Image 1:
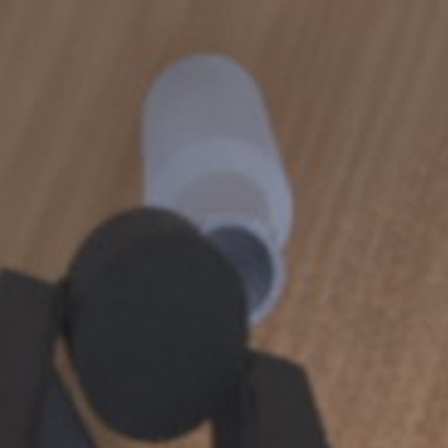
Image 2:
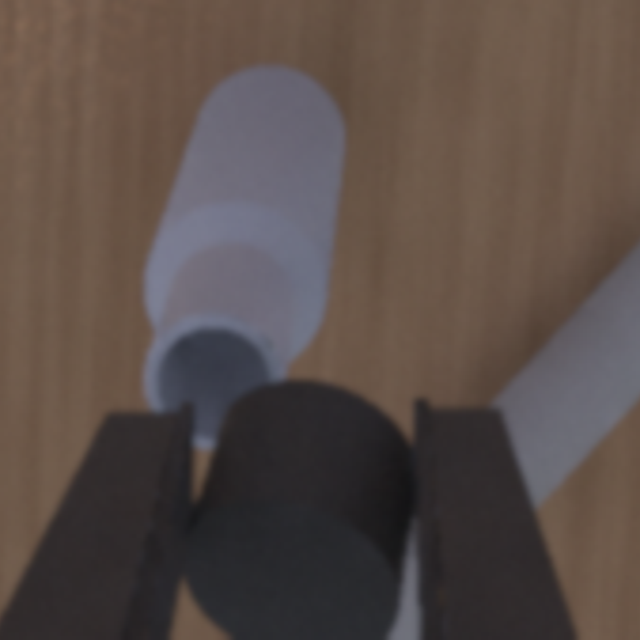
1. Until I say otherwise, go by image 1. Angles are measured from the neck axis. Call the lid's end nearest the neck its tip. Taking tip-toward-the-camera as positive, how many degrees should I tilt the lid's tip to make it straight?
10 degrees
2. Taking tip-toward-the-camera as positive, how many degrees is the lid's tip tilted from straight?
-10 degrees
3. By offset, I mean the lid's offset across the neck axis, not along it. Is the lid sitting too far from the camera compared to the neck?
No
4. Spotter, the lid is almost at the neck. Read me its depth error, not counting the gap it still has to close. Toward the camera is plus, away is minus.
+4 mm
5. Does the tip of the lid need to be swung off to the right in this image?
Yes.
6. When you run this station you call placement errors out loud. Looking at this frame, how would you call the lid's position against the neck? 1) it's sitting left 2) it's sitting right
1
